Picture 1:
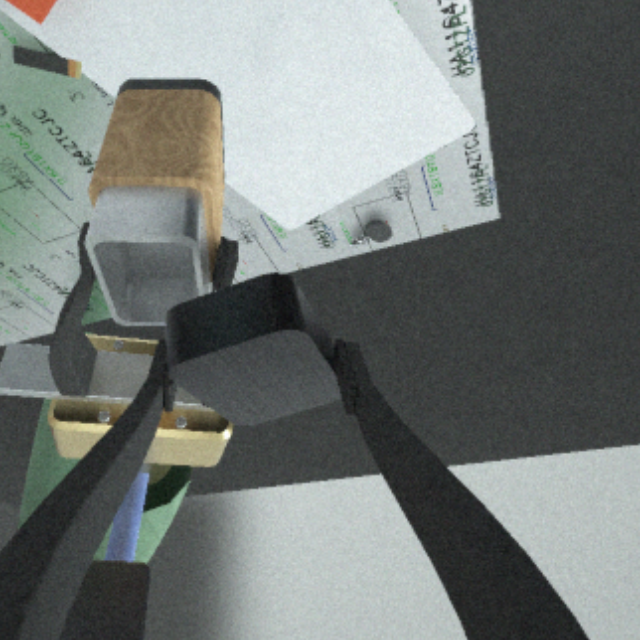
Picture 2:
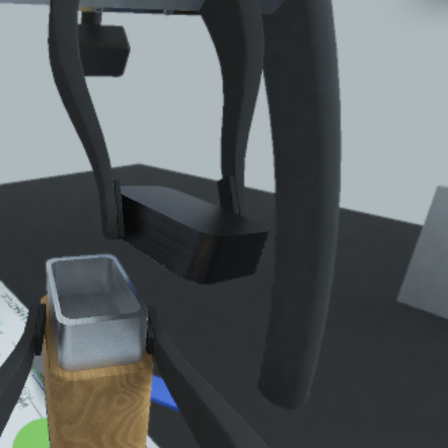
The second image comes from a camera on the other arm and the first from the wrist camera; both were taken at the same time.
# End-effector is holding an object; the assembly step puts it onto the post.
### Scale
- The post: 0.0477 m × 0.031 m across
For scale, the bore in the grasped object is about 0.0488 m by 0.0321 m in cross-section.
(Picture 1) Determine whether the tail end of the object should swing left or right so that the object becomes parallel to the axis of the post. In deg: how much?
9.2° left
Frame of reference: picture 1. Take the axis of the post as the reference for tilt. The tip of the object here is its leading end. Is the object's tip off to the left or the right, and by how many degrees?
The left, 9.2°
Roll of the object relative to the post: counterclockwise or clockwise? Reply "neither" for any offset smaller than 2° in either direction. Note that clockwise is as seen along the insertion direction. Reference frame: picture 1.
Counterclockwise
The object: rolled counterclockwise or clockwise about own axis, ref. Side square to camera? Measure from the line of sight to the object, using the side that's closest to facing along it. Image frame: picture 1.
Counterclockwise
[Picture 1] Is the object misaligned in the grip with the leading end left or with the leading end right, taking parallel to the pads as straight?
Left
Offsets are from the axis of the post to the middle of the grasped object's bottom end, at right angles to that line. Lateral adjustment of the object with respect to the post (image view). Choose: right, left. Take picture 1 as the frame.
Left
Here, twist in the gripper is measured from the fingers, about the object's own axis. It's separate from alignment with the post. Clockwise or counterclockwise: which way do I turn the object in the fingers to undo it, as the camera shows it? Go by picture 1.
clockwise
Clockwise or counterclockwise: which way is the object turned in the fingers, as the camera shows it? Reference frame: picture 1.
counterclockwise
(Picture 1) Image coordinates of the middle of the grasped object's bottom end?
[255, 331]
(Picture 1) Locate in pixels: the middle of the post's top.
[151, 286]
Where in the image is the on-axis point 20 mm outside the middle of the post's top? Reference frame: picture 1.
[141, 346]
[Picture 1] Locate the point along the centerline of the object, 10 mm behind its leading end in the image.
[261, 364]
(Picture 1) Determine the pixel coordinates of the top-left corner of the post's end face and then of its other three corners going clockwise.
[80, 234], [197, 235], [207, 326], [115, 326]
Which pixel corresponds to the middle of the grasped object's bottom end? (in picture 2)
[173, 245]
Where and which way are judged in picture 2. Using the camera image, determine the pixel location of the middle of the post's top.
[91, 283]
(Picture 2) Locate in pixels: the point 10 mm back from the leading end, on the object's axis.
[179, 221]
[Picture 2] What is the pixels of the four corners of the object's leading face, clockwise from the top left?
[96, 223], [158, 219], [263, 272], [196, 288]
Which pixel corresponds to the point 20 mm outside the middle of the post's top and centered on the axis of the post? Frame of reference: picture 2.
[91, 234]
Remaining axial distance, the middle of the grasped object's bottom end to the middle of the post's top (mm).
14 mm
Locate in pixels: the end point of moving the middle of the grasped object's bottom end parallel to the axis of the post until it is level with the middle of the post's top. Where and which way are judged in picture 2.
[170, 278]
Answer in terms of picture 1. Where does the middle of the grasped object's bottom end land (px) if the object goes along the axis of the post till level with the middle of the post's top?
[255, 290]
